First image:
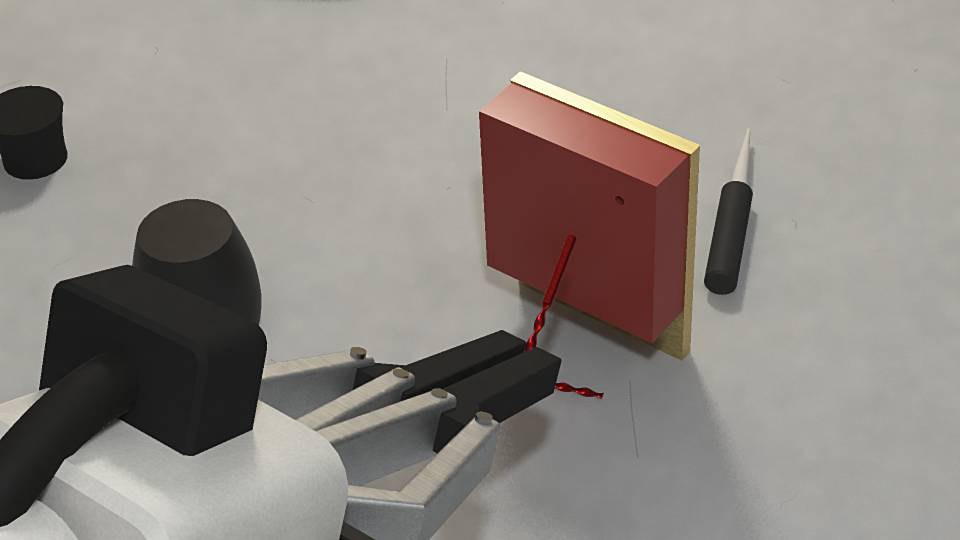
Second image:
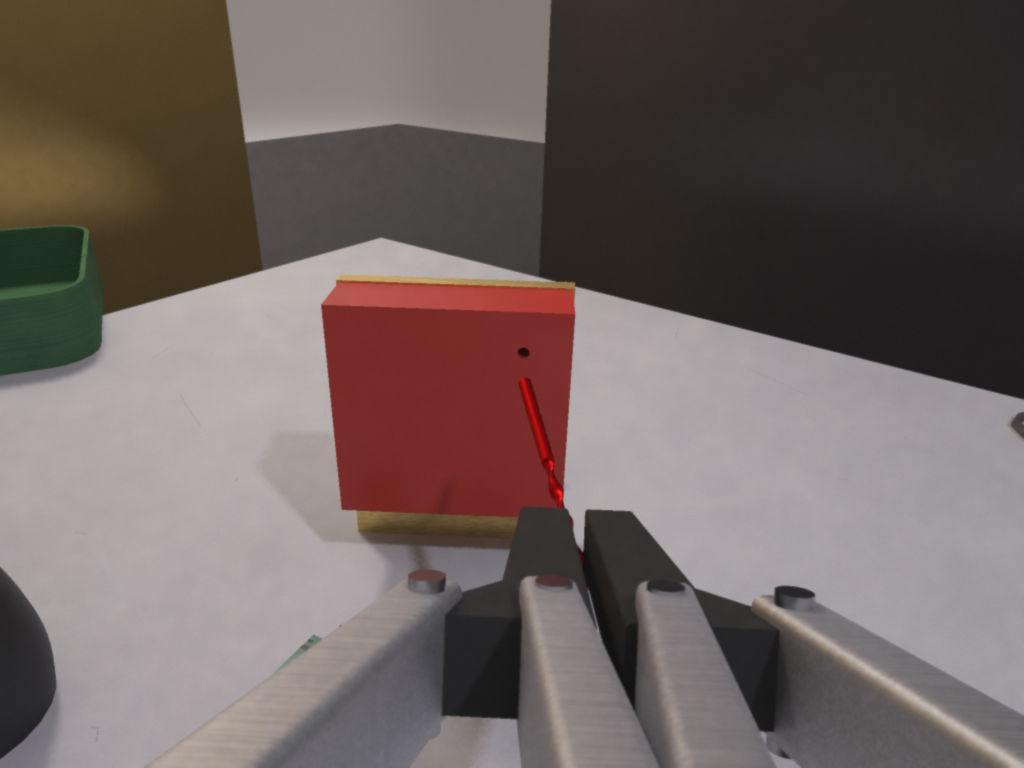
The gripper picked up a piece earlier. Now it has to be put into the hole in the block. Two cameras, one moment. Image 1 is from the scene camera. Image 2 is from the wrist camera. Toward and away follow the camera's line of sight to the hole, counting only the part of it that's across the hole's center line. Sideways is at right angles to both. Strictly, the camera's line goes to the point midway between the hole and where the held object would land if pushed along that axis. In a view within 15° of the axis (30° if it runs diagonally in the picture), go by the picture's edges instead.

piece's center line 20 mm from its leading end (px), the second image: (543, 446)
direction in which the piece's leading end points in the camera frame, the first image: [0.34, -0.85, 0.41]
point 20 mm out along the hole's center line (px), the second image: (521, 385)
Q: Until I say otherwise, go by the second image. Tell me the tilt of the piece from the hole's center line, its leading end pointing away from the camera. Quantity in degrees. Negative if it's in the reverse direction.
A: -19.8
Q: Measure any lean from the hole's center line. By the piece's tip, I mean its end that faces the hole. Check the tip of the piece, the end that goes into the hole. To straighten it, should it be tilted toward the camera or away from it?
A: Away from it
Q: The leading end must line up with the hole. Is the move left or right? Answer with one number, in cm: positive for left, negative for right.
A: 0.06
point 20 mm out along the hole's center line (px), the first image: (583, 235)
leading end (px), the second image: (524, 381)
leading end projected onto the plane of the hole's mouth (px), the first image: (621, 189)
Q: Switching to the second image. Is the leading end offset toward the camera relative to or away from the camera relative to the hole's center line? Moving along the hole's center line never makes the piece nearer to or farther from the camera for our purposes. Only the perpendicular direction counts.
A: toward
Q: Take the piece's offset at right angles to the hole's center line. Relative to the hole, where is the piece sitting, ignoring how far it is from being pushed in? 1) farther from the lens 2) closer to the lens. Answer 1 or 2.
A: 2
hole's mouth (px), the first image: (619, 200)
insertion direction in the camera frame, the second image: [0.04, -0.45, 0.89]
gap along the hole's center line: 2.72 cm
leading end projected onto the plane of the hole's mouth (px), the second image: (526, 336)
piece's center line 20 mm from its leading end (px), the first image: (551, 292)
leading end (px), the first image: (572, 236)
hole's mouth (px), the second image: (523, 353)
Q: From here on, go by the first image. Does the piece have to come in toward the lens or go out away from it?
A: out
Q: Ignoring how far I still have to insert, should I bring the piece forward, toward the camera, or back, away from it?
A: I should bring it back.
